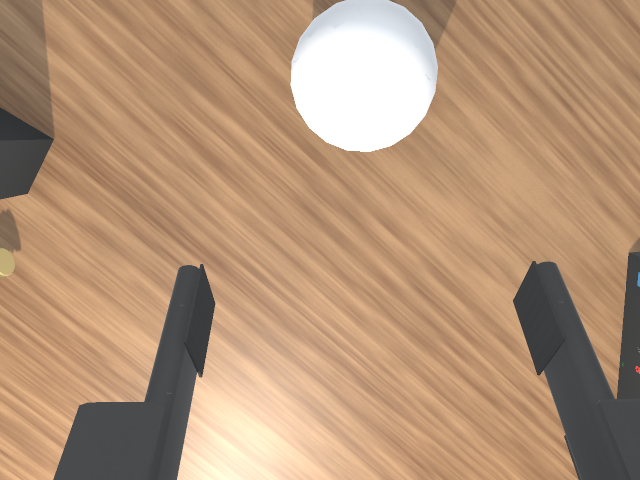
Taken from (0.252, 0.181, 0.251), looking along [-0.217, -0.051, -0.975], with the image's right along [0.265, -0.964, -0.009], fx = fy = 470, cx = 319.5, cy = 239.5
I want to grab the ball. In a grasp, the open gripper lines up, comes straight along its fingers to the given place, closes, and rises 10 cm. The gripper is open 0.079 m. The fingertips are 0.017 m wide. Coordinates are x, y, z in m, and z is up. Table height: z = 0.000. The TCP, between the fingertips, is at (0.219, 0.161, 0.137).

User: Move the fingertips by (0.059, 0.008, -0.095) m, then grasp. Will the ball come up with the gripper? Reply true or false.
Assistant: true

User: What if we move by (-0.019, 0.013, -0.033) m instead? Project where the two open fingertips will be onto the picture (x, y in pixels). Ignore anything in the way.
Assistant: (181, 296) and (421, 294)

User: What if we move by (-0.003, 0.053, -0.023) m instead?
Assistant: (52, 224) and (318, 222)

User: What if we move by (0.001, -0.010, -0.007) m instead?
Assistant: (253, 283) and (549, 281)

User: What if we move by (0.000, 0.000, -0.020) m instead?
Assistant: (225, 263) and (493, 260)

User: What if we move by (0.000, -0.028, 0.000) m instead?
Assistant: (317, 312) and (627, 310)

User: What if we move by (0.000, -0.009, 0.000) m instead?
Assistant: (243, 293) and (554, 290)

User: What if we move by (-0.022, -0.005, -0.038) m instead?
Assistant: (236, 311) and (466, 309)
